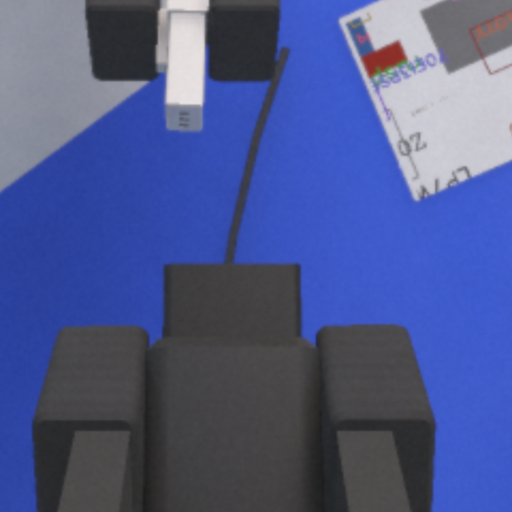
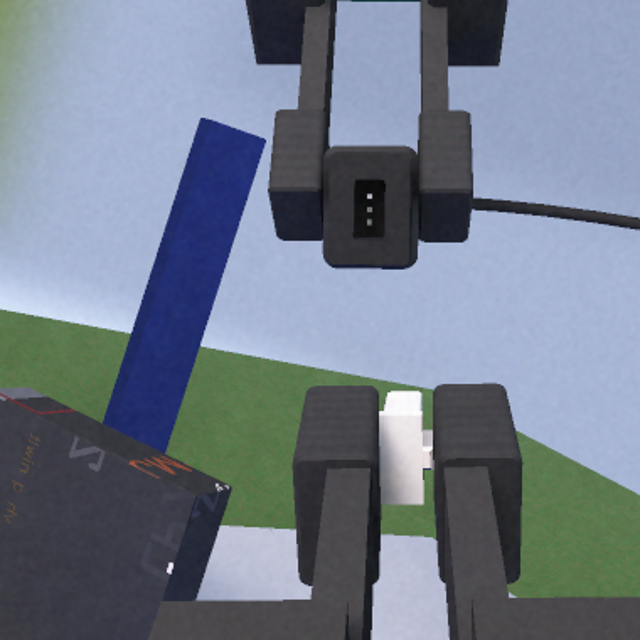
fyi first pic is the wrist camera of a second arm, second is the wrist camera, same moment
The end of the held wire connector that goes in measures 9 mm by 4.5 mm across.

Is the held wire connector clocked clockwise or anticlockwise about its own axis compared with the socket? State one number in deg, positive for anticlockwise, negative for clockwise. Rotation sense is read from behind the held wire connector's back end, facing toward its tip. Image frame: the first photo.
+2
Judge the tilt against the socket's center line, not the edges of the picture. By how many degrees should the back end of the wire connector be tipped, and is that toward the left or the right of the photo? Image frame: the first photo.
2°, toward the left.
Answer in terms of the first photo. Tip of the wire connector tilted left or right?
Left
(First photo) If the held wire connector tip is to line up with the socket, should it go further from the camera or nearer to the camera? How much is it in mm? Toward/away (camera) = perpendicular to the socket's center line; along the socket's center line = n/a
nearer, 26.6 mm
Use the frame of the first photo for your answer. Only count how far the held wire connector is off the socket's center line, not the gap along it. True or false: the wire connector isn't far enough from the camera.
False
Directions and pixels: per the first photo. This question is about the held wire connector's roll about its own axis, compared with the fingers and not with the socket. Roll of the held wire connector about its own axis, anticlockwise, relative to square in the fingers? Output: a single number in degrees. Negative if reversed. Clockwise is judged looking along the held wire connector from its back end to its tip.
0
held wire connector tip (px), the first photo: [183, 119]
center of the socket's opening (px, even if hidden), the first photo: [231, 283]
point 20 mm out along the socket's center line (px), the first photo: [230, 88]
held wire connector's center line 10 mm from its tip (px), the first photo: [187, 44]
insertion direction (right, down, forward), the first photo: [0.00, 0.95, -0.33]
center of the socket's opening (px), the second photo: [369, 210]
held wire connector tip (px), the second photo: [405, 425]
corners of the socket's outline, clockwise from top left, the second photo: [353, 179], [385, 179], [384, 240], [353, 240]
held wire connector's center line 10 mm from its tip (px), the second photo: [402, 448]
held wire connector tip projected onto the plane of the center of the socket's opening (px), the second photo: [404, 380]
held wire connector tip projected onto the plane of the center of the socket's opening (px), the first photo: [182, 331]
